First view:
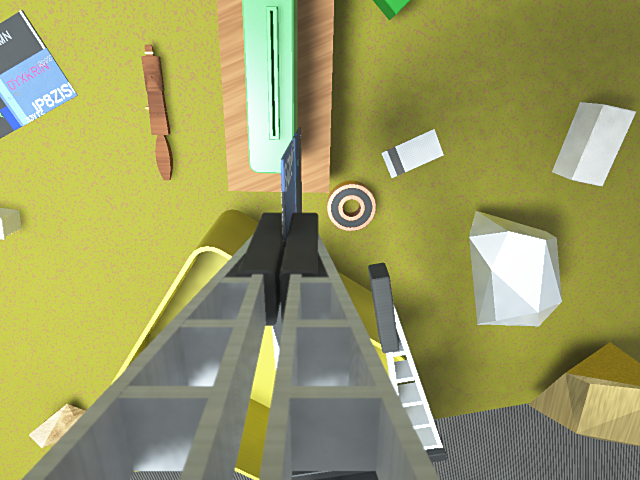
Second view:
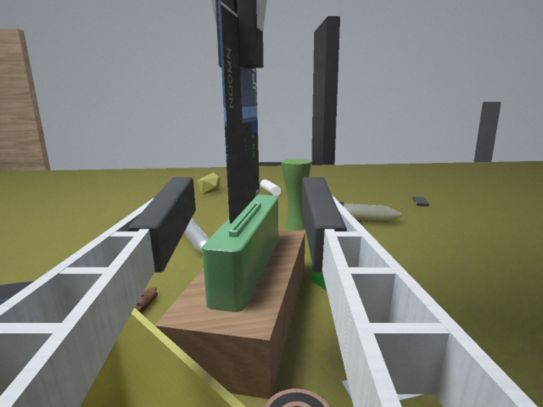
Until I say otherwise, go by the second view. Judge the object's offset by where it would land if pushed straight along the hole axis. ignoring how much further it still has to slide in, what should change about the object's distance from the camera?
make it farther
